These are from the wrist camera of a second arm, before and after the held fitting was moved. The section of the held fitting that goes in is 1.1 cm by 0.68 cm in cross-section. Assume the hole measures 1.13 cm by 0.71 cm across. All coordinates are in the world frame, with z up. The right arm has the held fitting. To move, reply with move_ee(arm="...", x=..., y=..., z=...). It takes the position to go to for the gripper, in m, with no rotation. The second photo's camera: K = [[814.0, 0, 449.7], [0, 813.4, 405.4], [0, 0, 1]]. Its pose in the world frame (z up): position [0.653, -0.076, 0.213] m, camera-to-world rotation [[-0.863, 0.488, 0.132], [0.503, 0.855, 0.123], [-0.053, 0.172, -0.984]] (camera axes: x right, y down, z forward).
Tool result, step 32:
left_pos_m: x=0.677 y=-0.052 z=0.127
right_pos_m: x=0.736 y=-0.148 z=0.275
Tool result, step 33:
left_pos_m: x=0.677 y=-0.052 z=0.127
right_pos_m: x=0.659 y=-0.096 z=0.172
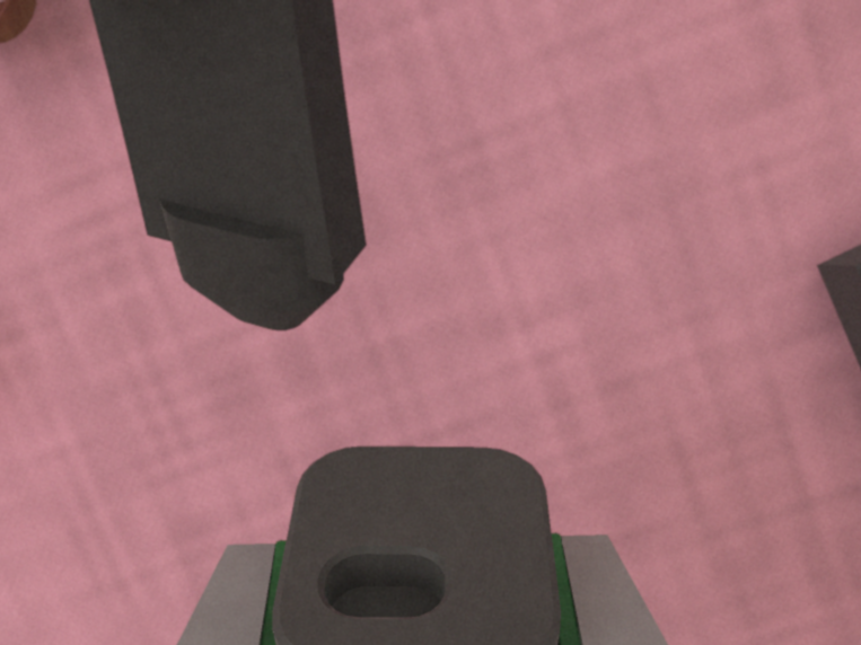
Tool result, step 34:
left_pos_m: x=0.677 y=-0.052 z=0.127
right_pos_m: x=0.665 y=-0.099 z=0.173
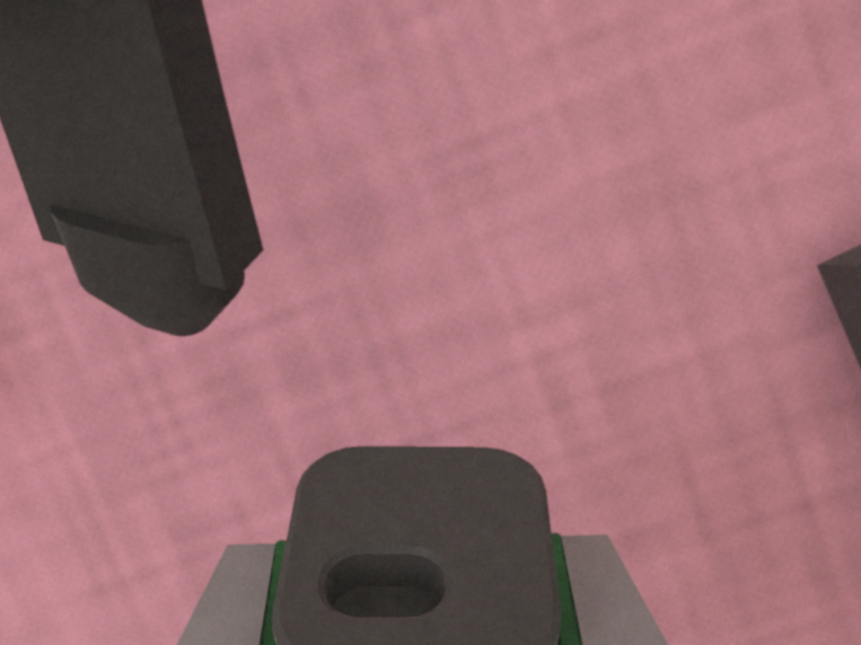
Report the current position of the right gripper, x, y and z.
x=0.665 y=-0.099 z=0.173
